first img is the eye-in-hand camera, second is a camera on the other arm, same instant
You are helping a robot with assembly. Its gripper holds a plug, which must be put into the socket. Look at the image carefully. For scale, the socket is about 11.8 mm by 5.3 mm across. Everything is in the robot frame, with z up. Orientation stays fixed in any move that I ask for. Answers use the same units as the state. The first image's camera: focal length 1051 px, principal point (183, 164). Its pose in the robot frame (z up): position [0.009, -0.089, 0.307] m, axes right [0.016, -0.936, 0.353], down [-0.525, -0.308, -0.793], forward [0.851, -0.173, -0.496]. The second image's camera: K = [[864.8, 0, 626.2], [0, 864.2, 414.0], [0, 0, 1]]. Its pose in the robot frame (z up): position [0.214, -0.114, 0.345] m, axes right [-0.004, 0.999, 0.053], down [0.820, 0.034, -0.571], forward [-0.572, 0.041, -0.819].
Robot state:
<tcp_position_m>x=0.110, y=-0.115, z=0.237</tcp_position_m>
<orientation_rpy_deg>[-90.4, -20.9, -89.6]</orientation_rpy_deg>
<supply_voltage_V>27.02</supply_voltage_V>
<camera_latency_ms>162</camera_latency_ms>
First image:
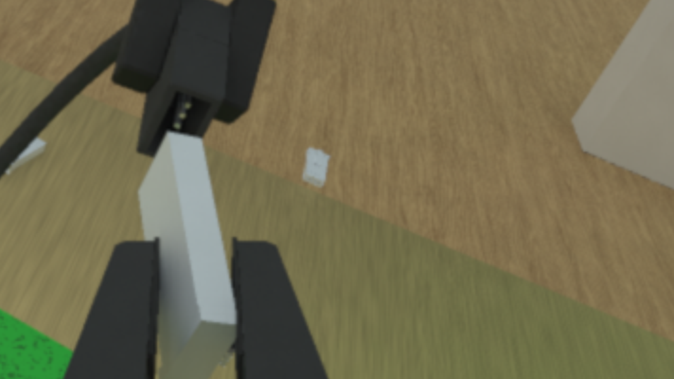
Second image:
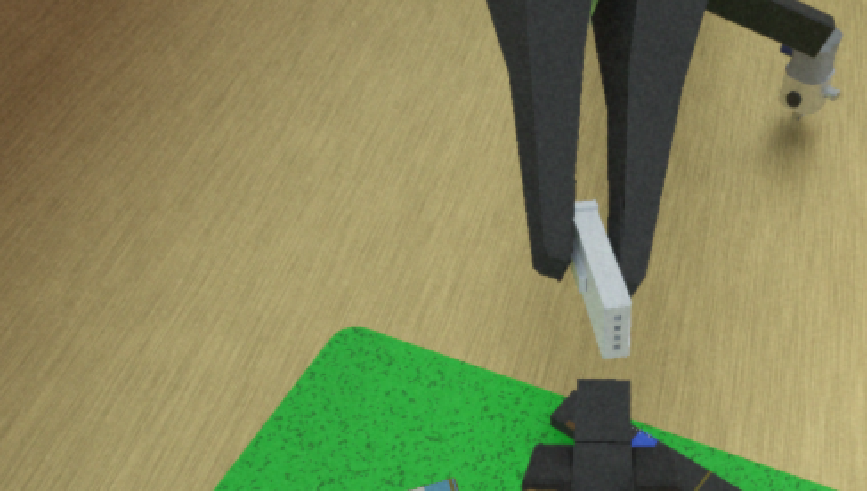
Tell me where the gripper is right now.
x=0.110, y=-0.115, z=0.237
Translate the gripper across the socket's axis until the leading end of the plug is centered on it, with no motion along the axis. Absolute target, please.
x=0.111, y=-0.117, z=0.233
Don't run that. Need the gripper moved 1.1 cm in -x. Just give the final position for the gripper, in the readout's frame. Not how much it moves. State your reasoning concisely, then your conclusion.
Now at x=0.110, y=-0.115, z=0.237
Move by x=-0.011, y=0.000, z=0.000
x: 0.110 - 0.011 = 0.099
y: -0.115 + 0.000 = -0.115
z: 0.237 + 0.000 = 0.237
=> x=0.099, y=-0.115, z=0.237
